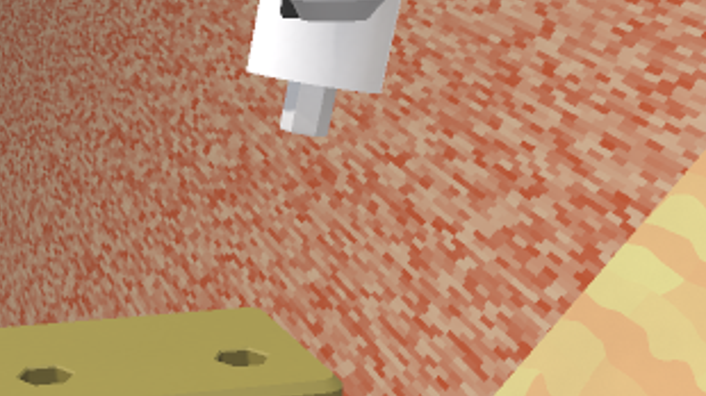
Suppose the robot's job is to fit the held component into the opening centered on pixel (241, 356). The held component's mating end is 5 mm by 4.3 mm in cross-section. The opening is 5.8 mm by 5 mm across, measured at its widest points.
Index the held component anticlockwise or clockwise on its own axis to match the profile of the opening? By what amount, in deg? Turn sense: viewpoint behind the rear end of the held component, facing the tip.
22 degrees anticlockwise

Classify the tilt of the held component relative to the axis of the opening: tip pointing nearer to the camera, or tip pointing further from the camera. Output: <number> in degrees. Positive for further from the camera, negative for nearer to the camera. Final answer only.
-3

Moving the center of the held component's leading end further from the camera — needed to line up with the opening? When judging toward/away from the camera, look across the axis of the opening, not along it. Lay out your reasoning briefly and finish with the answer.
Tip at x=303, y=132, opening at x=241, y=356
Gap along the axis ≈ 23.0 mm
Pushed straight in, it lands at x=295, y=340
Its miss has a component of 17.6 px further from the camera
Scale that way ≈ 3.11 px/mm
Offset = 17.6 / 3.11 = 5.7 mm
Answer: no

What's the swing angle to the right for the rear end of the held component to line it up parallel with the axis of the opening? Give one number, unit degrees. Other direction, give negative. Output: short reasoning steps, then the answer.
Tip at x=303, y=132
10 mm back along its center line: x=322, y=35
If it were straight, that would be at x=306, y=34
The difference has a component of 16.4 px to the right
At about 10.0 px/mm, that's 16.4 / 10.0 = 1.6 mm
Its rear end leans asin(1.6 / 10) = 9° that way, so its tip points to the left
Answer: -9

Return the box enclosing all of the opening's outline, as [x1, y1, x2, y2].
[216, 348, 267, 365]

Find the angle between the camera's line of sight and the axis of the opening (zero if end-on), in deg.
70

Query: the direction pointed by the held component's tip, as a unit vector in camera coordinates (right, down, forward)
[-0.15, 0.95, 0.27]

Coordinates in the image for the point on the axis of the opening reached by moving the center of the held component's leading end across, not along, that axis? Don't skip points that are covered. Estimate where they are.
x=246, y=141
